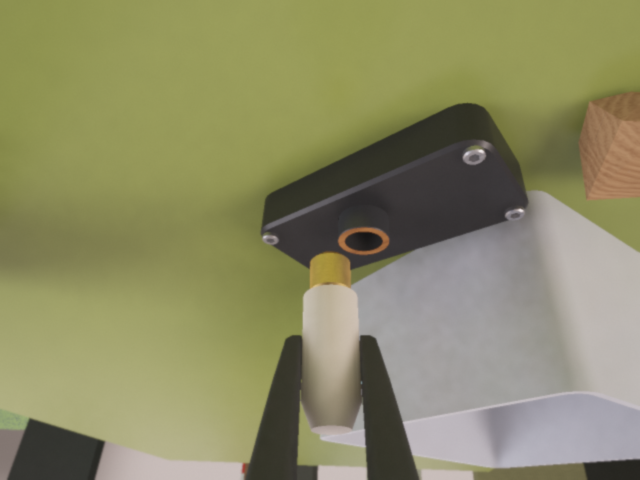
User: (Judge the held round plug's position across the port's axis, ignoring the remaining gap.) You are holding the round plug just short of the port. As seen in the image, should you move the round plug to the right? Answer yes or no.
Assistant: Yes

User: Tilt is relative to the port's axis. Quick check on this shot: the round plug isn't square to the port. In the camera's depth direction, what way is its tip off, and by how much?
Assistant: Away from the camera, 3°

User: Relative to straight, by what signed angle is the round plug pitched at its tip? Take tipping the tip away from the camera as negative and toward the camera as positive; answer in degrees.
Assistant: -3°

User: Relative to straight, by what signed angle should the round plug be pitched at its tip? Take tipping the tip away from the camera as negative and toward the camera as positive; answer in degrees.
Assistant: +3°

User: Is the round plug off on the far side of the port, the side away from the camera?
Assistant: No

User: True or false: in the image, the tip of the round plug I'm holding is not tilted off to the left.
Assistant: False

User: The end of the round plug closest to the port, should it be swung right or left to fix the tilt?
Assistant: It should be swung right.
